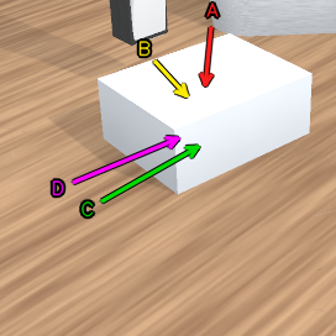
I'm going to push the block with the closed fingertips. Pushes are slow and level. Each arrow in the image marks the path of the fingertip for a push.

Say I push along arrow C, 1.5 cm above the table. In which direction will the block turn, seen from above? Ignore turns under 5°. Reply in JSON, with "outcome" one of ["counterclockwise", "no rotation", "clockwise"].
{"outcome": "counterclockwise"}
